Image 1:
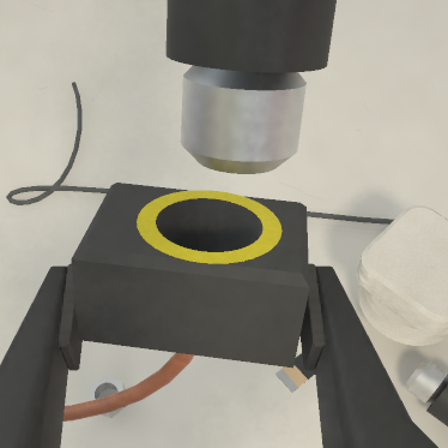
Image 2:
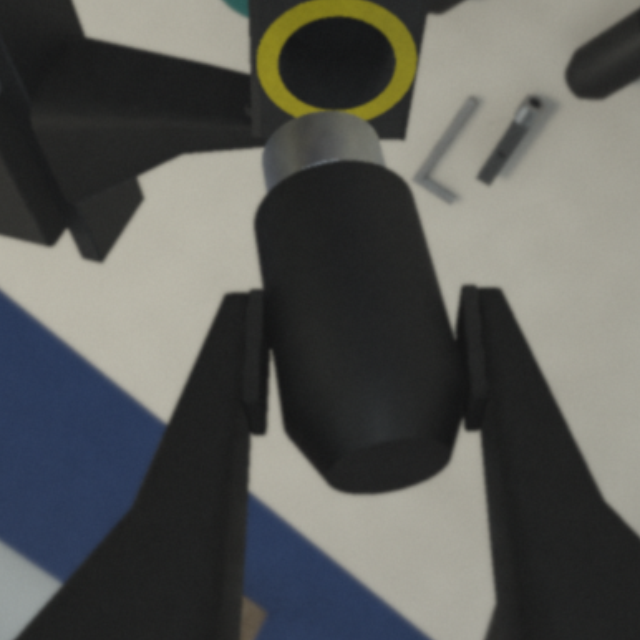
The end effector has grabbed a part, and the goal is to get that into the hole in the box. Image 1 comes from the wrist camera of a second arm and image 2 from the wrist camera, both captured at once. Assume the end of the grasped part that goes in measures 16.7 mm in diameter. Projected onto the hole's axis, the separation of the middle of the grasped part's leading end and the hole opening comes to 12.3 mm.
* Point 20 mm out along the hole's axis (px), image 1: [219, 99]
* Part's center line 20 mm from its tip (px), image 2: [342, 254]
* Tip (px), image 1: [237, 161]
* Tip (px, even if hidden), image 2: [318, 144]
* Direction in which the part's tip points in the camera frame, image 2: [-0.17, -0.82, 0.55]
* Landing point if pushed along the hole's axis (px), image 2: [316, 84]
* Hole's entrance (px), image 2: [337, 65]
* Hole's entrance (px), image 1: [209, 223]

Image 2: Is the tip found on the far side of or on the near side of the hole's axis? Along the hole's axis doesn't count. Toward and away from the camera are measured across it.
Far side

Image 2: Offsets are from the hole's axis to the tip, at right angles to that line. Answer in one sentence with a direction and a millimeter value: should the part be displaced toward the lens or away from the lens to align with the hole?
It should be displaced 3.3 mm toward the lens.

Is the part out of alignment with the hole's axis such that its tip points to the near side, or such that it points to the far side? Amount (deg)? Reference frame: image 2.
1° to the far side

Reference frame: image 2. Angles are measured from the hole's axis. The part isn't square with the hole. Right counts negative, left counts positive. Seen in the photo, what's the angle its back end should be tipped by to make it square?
8°

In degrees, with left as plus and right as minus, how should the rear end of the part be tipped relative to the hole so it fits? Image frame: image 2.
+8°
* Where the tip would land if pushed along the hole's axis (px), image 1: [229, 234]
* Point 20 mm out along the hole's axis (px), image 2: [342, 167]
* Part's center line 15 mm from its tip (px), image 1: [246, 50]

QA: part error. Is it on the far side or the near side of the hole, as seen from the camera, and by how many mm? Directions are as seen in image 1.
Near side, 3.0 mm

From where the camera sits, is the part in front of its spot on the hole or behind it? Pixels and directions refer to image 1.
in front
